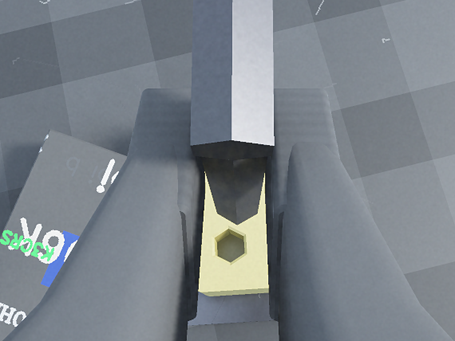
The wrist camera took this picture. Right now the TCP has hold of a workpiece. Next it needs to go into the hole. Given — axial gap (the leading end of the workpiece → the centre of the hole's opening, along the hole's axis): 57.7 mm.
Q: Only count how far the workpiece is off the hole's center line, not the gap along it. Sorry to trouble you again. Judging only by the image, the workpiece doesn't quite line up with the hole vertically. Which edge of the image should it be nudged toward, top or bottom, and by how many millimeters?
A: Bottom, 1.9 mm

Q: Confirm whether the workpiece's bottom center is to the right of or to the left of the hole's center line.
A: right

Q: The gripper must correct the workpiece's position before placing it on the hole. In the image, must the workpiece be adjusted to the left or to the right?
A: To the left

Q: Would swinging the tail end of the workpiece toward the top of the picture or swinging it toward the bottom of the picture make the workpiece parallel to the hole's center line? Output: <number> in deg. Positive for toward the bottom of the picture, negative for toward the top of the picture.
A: -2.3

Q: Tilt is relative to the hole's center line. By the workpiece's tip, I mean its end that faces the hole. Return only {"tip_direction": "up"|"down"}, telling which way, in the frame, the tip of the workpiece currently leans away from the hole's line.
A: {"tip_direction": "up"}

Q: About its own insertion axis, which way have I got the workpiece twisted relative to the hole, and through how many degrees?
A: Clockwise, through 3.8 degrees.

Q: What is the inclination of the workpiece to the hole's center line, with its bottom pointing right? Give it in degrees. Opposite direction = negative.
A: -2.1

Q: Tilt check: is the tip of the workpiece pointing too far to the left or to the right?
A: left
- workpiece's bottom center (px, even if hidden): (237, 202)
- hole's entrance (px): (229, 245)
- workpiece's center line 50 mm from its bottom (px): (234, 149)
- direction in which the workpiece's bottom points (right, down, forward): [0.01, 0.23, 0.97]
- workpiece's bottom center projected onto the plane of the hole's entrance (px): (246, 238)
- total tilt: 3.1°
